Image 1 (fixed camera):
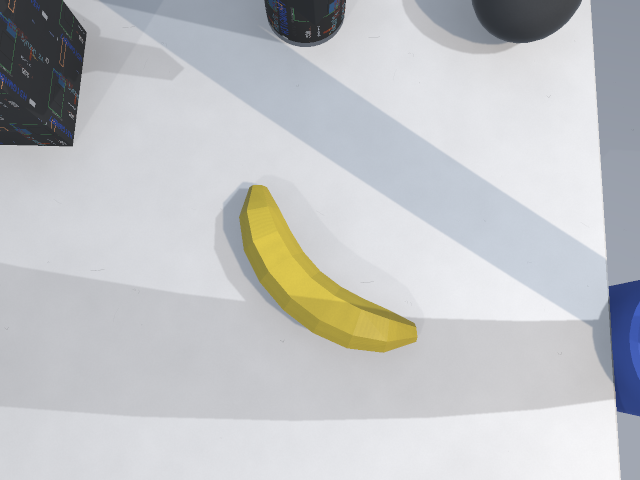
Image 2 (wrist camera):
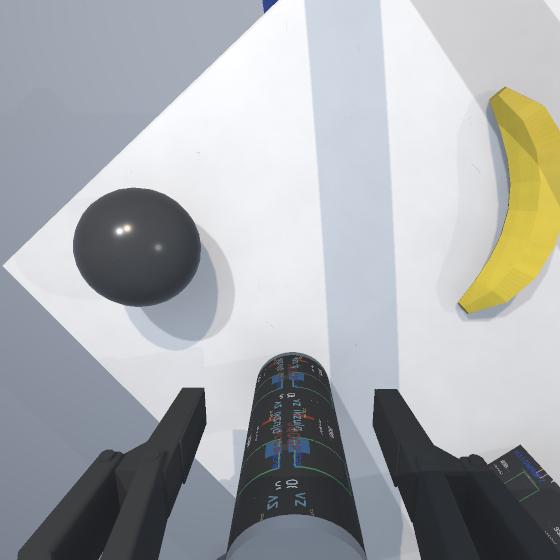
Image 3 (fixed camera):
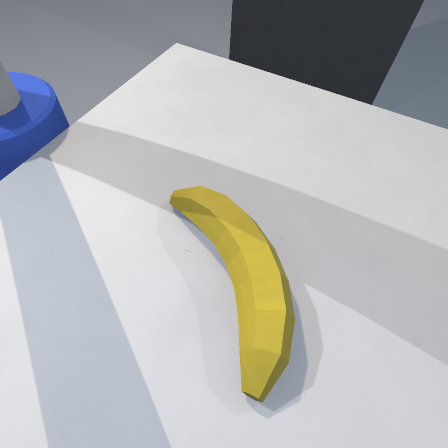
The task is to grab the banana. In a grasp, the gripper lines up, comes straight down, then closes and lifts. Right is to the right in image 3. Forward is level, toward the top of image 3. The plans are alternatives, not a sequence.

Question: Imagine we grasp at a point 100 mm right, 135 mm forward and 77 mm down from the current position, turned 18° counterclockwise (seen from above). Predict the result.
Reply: It's held firmly, and lifts cleanly.

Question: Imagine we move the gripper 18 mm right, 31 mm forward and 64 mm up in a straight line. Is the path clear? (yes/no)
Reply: yes

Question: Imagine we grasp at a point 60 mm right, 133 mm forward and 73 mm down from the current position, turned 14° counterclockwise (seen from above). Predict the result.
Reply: A finger hits the banana on the way in.
